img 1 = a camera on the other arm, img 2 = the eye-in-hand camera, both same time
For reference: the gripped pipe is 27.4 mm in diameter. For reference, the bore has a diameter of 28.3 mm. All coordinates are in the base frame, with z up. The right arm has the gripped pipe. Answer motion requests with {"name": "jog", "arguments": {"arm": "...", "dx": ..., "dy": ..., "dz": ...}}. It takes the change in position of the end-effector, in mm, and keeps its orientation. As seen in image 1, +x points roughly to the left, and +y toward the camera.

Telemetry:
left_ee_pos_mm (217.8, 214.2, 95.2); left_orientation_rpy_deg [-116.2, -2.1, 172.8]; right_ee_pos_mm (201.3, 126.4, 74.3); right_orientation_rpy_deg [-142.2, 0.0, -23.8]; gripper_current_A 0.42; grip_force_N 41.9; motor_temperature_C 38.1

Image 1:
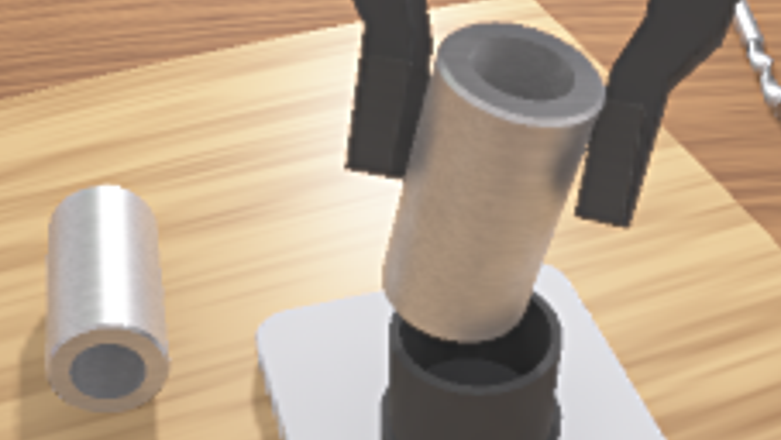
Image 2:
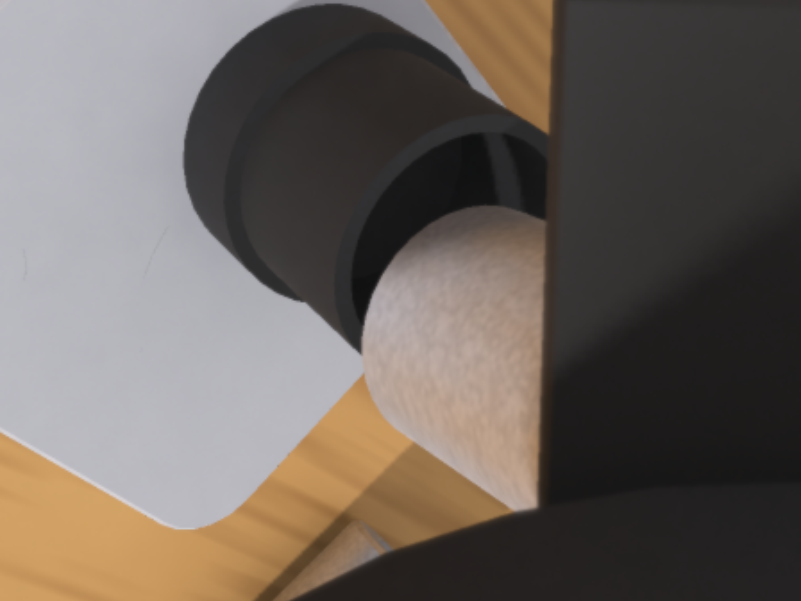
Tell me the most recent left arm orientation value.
[-116.2, -2.1, 172.8]
